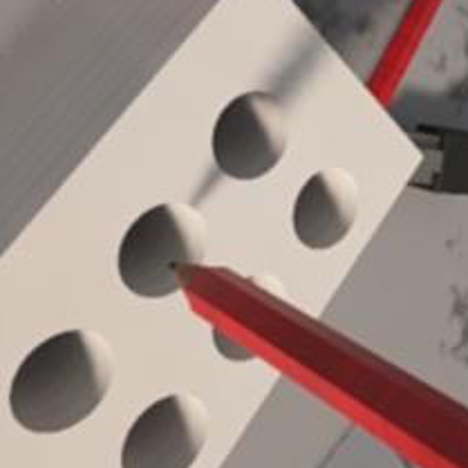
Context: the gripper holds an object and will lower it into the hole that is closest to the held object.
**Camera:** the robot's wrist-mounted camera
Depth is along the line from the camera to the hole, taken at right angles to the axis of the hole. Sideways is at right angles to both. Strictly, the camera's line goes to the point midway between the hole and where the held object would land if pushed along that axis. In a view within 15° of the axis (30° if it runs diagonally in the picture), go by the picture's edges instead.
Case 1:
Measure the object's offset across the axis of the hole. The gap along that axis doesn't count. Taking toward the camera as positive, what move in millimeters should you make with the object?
-1.6 mm

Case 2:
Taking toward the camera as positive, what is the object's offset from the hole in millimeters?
1.6 mm

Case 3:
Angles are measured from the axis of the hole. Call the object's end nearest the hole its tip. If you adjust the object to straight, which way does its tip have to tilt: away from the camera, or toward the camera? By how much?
Toward the camera, 5.5 degrees

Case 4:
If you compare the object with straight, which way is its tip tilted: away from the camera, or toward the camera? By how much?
Away from the camera, 5.5 degrees

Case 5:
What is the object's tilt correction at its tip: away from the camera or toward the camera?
The tip needs 5.5° toward the camera.

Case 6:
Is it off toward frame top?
No

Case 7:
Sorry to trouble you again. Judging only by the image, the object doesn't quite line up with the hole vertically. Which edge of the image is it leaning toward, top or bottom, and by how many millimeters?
Bottom, 1.4 mm

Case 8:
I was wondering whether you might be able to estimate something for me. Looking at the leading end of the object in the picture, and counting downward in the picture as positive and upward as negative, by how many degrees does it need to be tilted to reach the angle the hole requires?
+3.3°

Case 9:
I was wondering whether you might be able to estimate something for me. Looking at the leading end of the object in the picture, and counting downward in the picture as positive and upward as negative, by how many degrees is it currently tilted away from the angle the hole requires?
-3.3°
